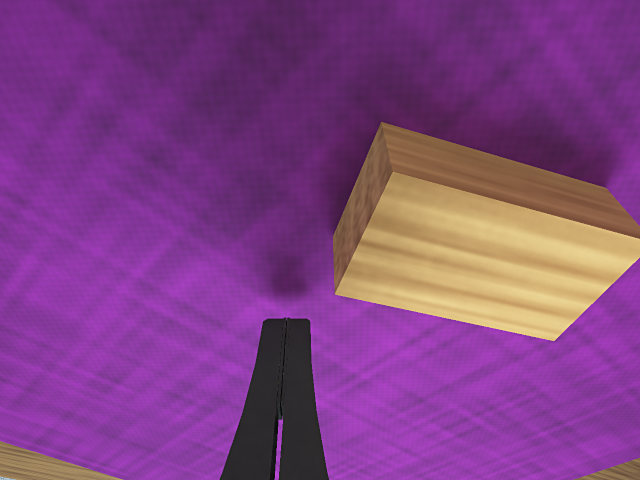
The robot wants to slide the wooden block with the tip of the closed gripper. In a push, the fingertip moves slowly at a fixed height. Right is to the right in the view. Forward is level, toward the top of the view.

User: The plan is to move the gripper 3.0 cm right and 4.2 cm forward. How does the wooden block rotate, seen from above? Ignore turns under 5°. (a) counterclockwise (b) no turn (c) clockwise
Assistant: c

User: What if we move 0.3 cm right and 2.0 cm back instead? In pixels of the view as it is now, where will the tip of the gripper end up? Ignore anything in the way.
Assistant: (299, 367)

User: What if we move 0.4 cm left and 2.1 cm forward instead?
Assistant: (264, 265)
